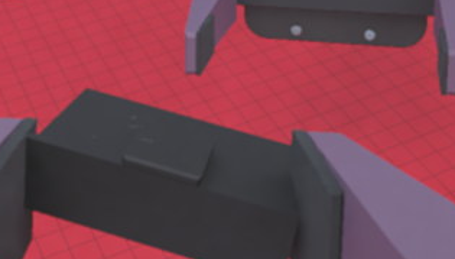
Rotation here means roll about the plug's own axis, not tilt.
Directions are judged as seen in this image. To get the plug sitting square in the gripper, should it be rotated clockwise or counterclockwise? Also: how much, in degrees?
counterclockwise, 10 deg
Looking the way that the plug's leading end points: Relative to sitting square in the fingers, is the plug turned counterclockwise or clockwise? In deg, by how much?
clockwise, 10 deg
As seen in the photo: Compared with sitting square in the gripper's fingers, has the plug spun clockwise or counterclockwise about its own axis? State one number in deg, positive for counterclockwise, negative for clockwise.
-10
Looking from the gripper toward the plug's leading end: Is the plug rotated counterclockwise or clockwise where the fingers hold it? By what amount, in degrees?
clockwise, 10 deg
